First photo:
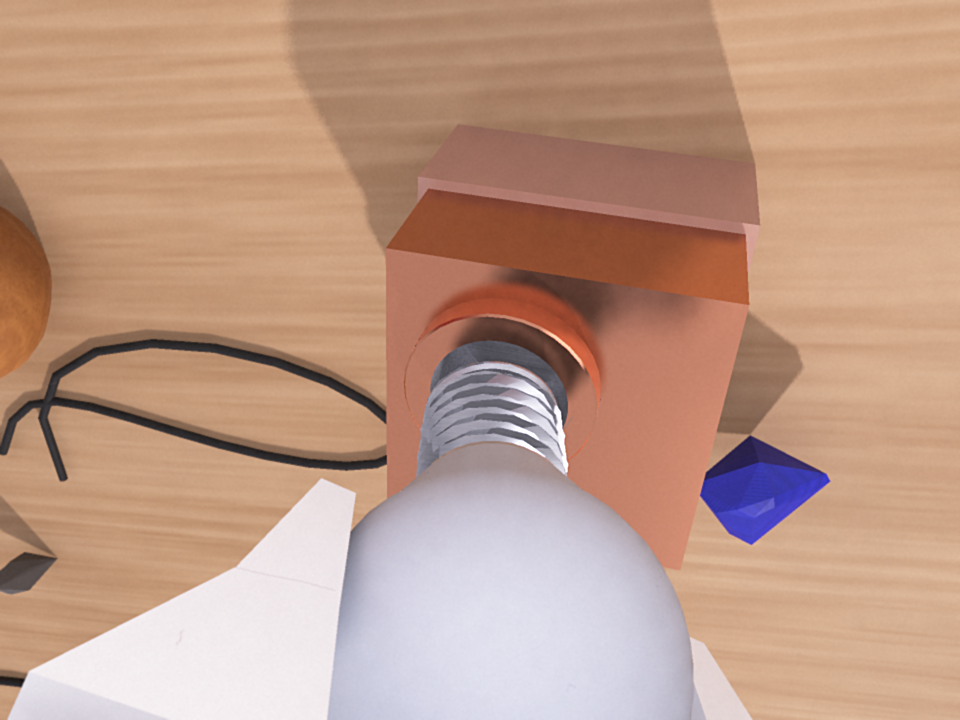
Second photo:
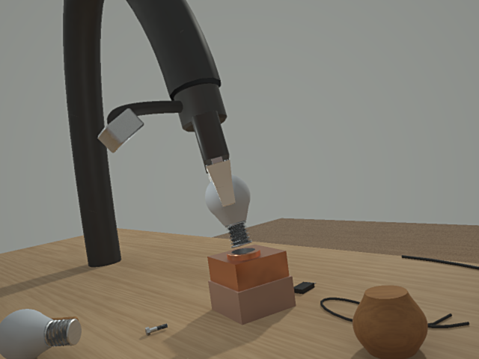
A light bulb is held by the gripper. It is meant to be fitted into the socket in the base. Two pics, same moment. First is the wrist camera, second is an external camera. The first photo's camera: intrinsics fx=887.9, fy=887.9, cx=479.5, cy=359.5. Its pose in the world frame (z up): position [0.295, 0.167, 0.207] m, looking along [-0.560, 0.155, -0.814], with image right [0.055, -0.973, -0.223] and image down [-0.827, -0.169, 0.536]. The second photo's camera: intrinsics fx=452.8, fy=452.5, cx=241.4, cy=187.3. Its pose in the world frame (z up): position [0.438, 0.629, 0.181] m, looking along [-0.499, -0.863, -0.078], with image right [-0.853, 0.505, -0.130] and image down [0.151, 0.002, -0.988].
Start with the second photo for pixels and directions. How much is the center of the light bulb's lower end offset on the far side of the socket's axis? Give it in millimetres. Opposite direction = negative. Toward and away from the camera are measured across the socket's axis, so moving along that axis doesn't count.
0
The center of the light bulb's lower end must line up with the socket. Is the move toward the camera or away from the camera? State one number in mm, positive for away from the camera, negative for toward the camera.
0
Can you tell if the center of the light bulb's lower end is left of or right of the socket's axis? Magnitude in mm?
Left, 1 mm
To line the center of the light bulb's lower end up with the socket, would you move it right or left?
Right
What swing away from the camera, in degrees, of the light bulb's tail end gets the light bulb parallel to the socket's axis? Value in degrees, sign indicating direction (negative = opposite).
-9
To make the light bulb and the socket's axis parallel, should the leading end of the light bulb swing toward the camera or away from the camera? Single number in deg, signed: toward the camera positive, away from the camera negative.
-9
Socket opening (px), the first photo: (498, 400)
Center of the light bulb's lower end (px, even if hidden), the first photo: (491, 416)
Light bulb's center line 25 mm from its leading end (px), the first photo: (492, 504)
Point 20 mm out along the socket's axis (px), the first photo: (474, 466)
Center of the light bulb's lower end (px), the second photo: (241, 245)
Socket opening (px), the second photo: (243, 250)
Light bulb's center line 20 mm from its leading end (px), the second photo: (236, 228)
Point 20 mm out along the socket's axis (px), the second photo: (240, 233)
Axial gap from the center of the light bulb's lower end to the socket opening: 6 mm
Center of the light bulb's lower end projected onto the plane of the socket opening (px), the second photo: (242, 250)
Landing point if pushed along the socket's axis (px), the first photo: (498, 396)
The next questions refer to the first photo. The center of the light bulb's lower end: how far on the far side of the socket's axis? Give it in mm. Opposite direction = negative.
-1
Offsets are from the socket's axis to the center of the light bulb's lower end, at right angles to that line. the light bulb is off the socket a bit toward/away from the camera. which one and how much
toward, 1 mm
